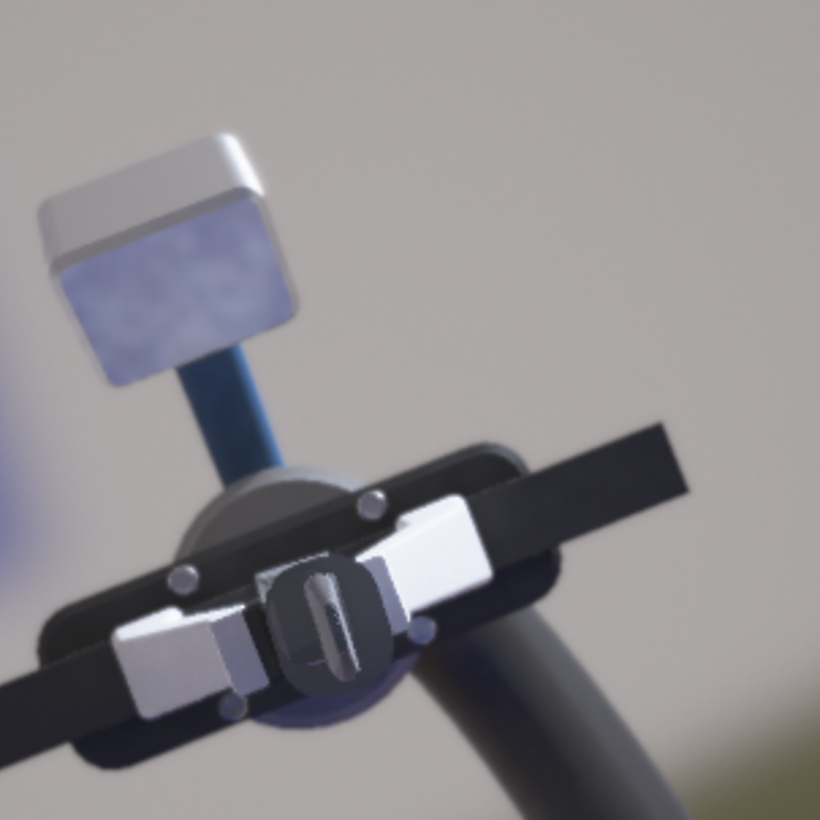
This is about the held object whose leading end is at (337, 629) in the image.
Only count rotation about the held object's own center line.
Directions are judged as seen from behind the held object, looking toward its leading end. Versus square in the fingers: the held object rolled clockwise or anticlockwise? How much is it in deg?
4 degrees anticlockwise

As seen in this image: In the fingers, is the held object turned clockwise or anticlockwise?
Clockwise

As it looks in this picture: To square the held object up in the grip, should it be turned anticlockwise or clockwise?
Anticlockwise

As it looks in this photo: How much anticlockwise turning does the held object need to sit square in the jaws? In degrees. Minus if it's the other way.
4

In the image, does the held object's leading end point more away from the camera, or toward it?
Toward
